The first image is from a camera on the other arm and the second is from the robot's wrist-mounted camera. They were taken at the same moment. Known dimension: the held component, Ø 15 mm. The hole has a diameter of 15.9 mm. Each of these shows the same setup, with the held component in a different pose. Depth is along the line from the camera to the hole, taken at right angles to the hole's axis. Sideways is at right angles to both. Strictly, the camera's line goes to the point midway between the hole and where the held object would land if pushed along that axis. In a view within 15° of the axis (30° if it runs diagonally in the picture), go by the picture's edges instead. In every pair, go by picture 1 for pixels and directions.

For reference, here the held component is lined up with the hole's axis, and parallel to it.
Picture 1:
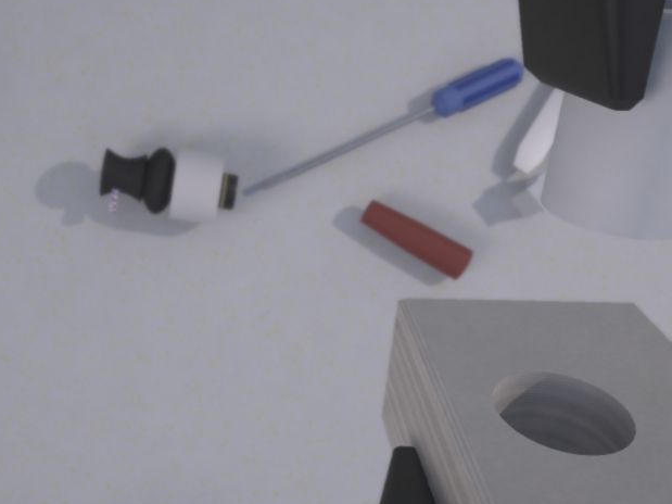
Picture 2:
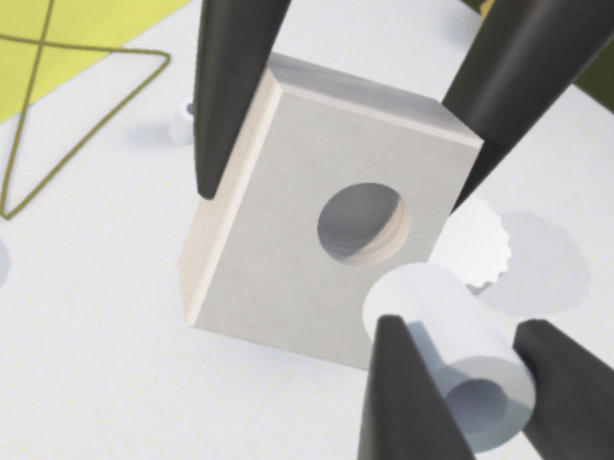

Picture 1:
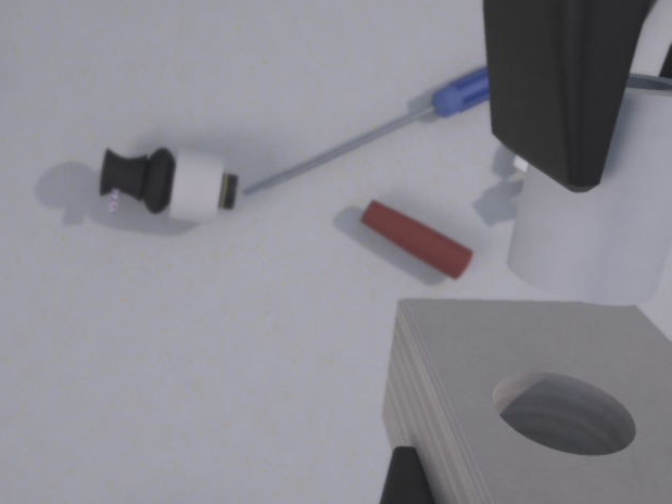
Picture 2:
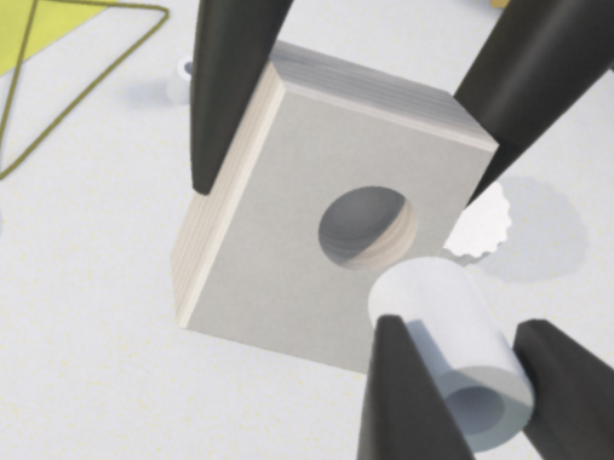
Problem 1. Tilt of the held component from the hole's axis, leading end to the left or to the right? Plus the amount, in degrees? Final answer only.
0 degrees
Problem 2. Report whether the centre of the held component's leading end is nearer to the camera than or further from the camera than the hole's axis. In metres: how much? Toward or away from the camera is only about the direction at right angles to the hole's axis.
0.0017 m nearer
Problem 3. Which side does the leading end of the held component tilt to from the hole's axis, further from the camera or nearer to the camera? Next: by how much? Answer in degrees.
3 degrees nearer
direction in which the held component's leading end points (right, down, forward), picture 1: [-0.06, 0.92, 0.40]

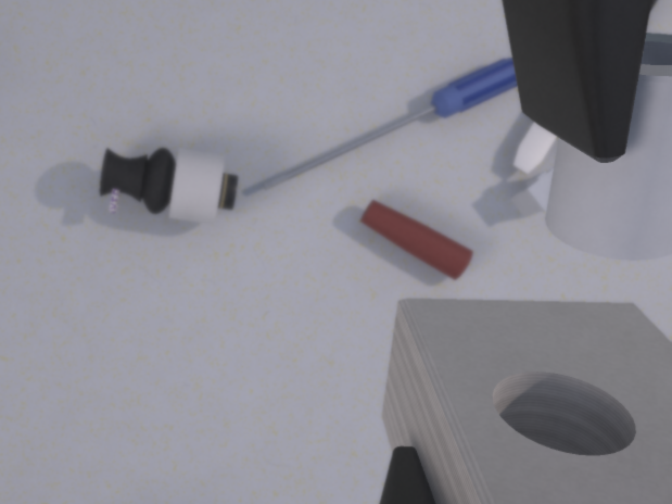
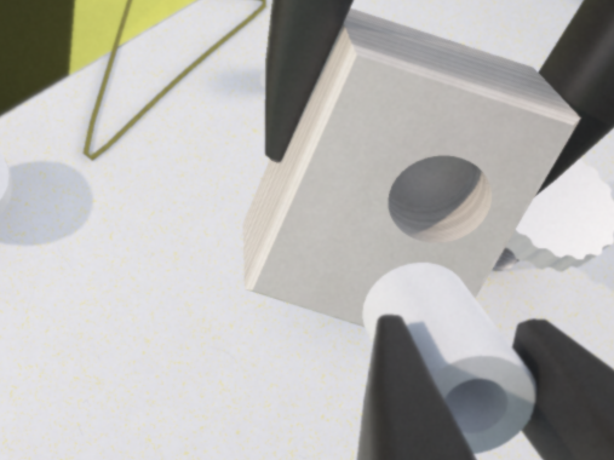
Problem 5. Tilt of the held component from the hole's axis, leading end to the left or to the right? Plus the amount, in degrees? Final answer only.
2 degrees right
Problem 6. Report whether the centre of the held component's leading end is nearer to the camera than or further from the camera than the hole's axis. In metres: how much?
0.0093 m further
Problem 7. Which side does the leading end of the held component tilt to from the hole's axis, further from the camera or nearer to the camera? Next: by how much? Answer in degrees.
8 degrees further
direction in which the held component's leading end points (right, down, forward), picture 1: [0.07, 0.84, 0.54]
